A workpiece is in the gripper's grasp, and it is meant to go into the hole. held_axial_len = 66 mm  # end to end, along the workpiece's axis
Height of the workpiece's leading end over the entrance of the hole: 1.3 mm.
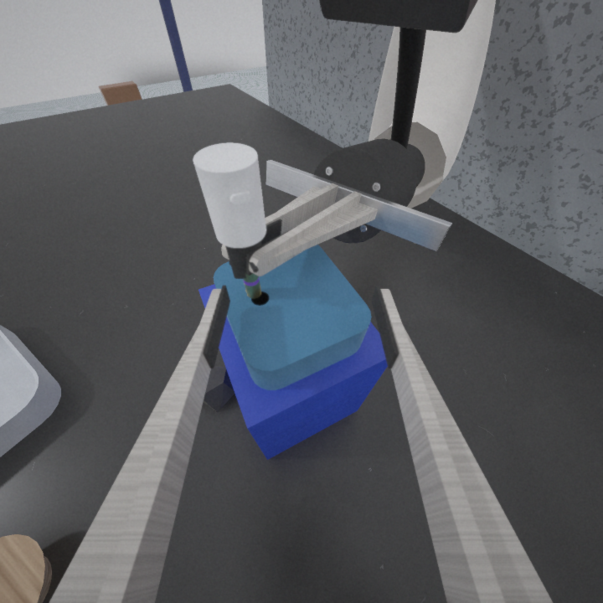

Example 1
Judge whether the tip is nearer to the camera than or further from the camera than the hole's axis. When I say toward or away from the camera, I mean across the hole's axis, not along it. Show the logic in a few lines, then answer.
Tip at (254, 293), hole at (260, 298)
Gap along the axis ≈ 1.3 mm
Pushed straight in, it lands at (254, 294)
Its miss has a component of 4.5 px further from the camera
Scale that way ≈ 1.52 px/mm
Offset = 4.5 / 1.52 = 3.0 mm
Final answer: further

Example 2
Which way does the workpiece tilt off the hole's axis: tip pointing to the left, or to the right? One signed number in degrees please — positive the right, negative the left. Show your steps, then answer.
Tip at (254, 293)
50 mm back along its center line: (235, 203)
If it were straight, that would be at (237, 204)
The difference has a component of 1.4 px to the left
At about 2.84 px/mm, that's 1.4 / 2.84 = 0.5 mm
Its top leans asin(0.5 / 50) = 1° that way, so its tip points to the right
Final answer: 1

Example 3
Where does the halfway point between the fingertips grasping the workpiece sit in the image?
(238, 260)

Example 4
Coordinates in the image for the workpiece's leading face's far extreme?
(253, 287)

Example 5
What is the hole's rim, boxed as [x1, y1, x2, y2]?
[251, 291, 268, 305]

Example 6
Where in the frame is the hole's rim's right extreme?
(268, 296)

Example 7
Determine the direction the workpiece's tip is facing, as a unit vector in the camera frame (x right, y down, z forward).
[-0.01, 0.59, 0.80]

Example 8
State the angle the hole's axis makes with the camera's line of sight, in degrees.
39

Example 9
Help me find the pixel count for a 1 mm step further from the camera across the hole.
1.5
